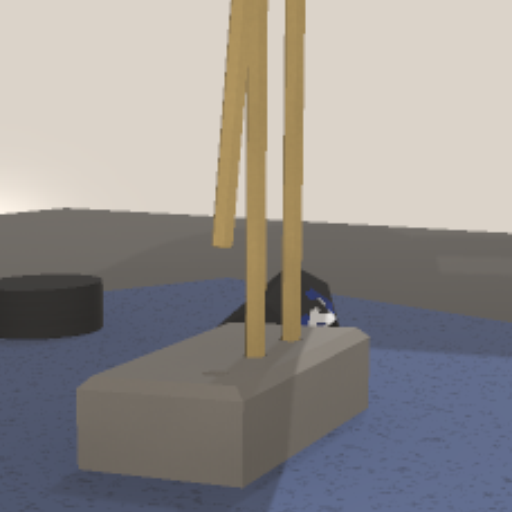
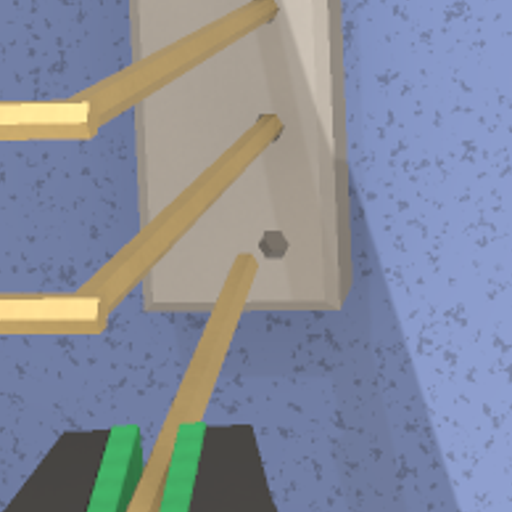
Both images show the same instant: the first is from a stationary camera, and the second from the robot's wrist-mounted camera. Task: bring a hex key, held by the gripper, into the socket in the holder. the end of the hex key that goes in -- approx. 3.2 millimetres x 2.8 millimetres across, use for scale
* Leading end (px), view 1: [221, 246]
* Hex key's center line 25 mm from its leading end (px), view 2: [218, 333]
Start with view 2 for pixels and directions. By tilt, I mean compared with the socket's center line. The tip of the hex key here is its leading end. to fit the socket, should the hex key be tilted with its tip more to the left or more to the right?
right
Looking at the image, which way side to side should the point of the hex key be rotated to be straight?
Right
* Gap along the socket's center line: 18 mm
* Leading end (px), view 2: [245, 265]
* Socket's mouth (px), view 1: [215, 373]
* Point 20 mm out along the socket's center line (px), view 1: [214, 233]
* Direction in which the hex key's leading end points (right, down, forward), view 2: [0.01, -0.06, 1.00]
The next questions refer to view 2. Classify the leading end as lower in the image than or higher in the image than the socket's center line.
Higher
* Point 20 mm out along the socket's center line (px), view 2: [242, 289]
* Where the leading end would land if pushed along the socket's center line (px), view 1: [221, 370]
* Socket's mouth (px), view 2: [273, 244]
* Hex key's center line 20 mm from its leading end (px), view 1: [233, 101]
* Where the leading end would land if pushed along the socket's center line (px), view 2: [273, 226]
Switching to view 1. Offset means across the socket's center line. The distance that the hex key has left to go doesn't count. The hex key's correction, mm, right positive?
-1 mm
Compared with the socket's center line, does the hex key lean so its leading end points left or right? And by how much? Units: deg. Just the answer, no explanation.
5 degrees left
